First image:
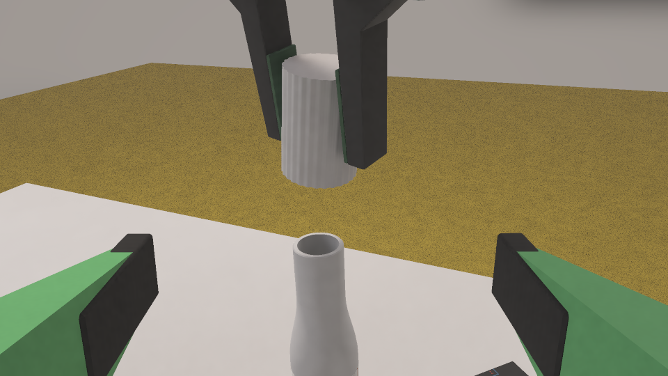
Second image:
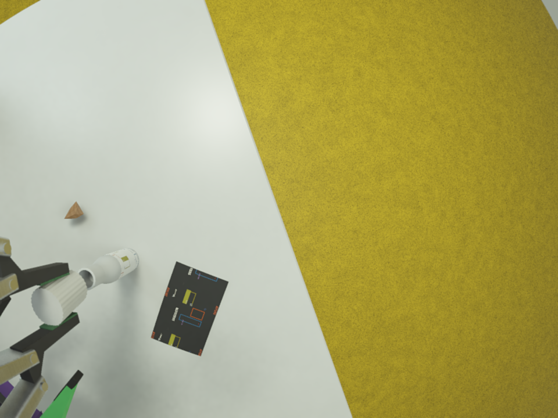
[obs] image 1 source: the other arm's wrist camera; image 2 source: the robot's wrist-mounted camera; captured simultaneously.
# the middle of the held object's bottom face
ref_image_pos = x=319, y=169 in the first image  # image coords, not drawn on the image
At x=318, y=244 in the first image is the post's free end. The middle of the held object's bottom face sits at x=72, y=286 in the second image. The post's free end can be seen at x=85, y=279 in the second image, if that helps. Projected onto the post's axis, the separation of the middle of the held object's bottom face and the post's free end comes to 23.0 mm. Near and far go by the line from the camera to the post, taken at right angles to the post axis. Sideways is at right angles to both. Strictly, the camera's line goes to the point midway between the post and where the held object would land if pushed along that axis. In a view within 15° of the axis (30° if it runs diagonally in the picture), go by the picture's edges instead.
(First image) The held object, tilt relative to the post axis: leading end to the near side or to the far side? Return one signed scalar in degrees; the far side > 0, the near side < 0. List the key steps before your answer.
If it were straight, the held object would be seen about 69° from end-on
It's seen about 61° from end-on
Its back end leans 69 - 61 = 8° to the near side, so its leading end points to the far side
Answer: 8
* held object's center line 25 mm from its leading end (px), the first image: x=323, y=83
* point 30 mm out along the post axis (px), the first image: x=312, y=147
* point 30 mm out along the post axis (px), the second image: x=63, y=289
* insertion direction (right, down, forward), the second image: [-0.20, 0.03, 0.98]
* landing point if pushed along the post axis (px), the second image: x=88, y=279
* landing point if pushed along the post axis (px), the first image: x=322, y=241
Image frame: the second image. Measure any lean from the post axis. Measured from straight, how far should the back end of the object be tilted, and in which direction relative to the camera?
5°, toward the camera
